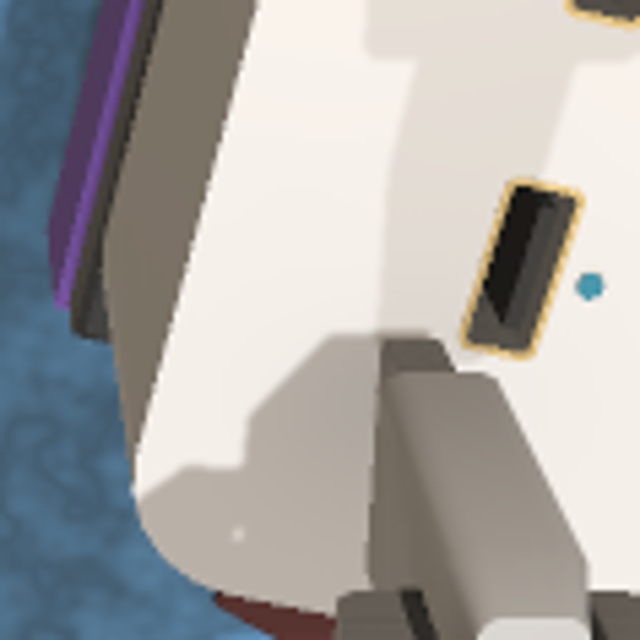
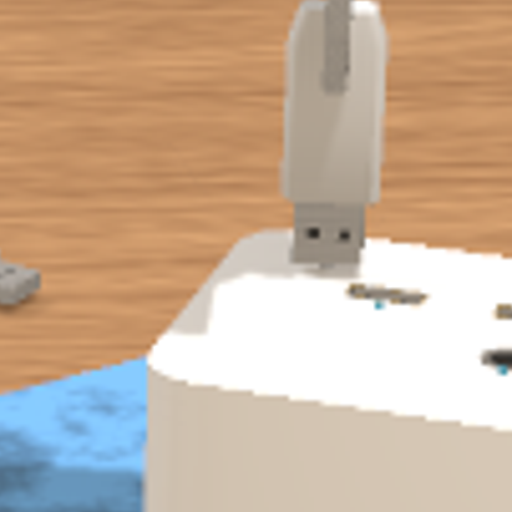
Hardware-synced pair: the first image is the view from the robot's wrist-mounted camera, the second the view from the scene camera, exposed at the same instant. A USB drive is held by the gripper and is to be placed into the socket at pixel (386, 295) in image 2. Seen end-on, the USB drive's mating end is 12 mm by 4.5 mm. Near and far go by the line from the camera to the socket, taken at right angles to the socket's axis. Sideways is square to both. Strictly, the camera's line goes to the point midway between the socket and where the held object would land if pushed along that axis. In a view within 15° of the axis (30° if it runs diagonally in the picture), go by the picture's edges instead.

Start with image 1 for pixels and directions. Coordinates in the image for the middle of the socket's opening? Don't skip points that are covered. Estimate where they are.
[521, 270]
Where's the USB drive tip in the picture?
[406, 413]
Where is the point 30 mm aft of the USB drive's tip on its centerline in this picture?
[478, 593]
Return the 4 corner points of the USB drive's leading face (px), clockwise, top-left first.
[381, 336], [442, 337], [430, 487], [370, 487]
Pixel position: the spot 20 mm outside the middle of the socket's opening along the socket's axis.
[579, 370]
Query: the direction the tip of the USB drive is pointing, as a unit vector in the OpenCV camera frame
[0.00, -0.40, 0.92]
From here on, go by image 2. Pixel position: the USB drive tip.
[327, 260]
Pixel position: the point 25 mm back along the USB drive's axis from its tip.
[333, 123]
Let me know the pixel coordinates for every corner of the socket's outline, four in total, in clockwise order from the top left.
[354, 285], [425, 295], [418, 305], [346, 295]
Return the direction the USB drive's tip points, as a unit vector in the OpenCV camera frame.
[-0.03, 0.94, 0.35]
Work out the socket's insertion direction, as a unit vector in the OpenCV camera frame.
[-0.03, 0.94, 0.35]
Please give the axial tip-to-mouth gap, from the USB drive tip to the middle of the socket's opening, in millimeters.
2.4 mm
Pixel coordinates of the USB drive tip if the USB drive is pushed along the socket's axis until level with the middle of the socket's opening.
[327, 274]
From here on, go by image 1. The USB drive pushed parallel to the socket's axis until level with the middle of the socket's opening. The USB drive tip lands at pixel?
[401, 400]
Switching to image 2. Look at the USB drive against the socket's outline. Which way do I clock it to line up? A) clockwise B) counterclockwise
A
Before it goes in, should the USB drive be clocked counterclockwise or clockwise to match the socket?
clockwise
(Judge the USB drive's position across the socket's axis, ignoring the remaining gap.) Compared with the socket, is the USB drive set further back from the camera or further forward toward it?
Further back
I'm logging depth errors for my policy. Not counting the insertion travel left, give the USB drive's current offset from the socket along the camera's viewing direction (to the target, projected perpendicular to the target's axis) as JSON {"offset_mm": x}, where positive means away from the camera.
{"offset_mm": 8.3}
